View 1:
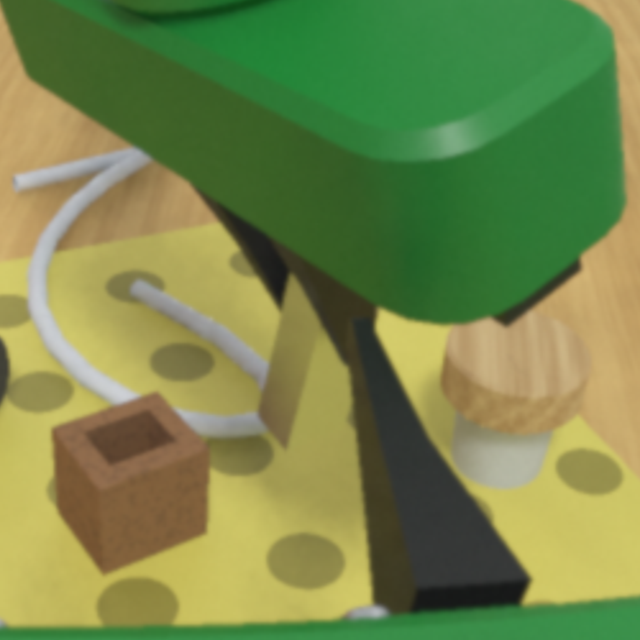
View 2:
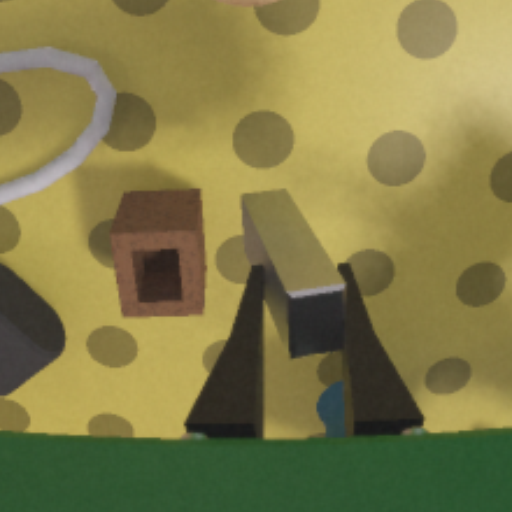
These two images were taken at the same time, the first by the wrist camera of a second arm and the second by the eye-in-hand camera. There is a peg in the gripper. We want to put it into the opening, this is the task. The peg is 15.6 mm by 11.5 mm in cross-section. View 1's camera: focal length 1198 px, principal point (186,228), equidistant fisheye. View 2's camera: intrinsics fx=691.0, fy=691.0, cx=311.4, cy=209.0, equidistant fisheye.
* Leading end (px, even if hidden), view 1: (299,424)
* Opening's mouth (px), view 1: (129,436)
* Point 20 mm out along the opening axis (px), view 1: (128,369)
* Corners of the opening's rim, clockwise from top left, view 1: (82,432), (148,409), (177,441), (109,465)
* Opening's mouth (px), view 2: (157,276)
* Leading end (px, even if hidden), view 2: (264,218)
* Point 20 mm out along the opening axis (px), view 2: (150,315)
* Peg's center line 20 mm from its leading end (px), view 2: (282,254)
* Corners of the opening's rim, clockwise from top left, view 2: (130,250), (178,248), (183,301), (138,302)
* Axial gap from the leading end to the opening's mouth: 15.7 mm
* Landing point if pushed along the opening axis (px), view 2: (261,192)
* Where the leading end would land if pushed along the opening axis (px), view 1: (294,477)

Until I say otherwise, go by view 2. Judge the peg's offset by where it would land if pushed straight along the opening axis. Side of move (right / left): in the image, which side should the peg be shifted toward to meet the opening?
Left

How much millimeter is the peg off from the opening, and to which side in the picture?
27.7 mm to the right

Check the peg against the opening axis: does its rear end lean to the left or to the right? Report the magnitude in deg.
10° right

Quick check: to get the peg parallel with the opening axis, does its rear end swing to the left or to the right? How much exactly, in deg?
10° left

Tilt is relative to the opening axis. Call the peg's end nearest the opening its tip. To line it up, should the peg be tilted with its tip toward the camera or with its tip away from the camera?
Tilt it 3° with its tip toward the camera.

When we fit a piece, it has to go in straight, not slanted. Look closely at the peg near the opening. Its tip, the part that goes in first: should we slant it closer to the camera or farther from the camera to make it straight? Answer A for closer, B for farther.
A

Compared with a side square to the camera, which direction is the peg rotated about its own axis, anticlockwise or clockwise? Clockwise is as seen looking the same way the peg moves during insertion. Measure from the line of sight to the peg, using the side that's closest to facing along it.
Clockwise

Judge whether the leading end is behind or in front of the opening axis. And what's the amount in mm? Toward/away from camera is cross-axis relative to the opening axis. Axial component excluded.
29.2 mm in front

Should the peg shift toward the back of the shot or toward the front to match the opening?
Toward the back
